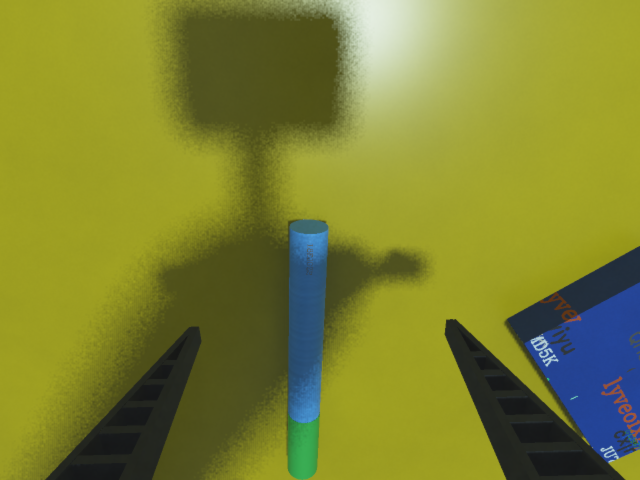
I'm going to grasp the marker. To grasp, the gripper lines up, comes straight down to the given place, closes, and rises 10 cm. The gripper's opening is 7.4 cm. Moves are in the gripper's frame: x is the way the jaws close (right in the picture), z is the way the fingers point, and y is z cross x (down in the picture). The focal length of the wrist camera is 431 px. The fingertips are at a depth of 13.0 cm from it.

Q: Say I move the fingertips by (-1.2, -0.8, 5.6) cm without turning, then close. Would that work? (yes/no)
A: yes

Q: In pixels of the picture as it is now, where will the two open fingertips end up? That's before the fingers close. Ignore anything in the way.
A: (200, 236) and (379, 231)

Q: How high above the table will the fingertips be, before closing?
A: 0.8 cm

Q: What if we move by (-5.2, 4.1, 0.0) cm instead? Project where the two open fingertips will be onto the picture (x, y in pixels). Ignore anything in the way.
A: (64, 437) and (281, 431)

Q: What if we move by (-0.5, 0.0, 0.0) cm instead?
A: (182, 334) and (427, 327)

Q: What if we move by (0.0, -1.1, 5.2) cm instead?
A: (228, 233) and (411, 228)

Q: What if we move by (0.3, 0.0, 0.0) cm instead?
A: (211, 333) and (456, 326)
